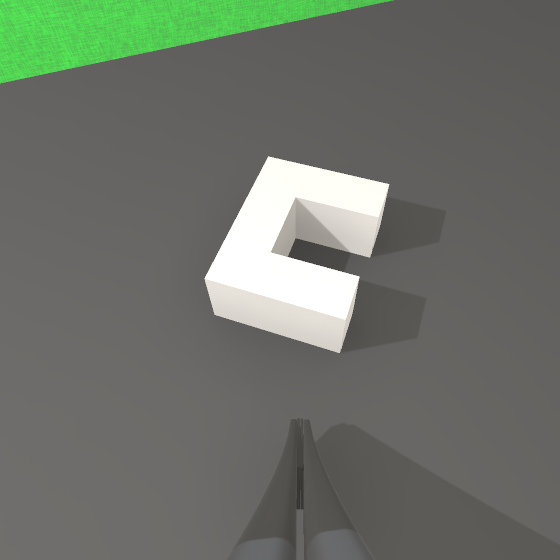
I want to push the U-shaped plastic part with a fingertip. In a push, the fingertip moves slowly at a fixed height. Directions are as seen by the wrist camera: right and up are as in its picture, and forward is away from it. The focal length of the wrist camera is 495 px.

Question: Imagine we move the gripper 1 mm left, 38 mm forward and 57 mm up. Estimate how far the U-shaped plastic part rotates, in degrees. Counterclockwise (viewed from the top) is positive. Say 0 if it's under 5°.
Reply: 0
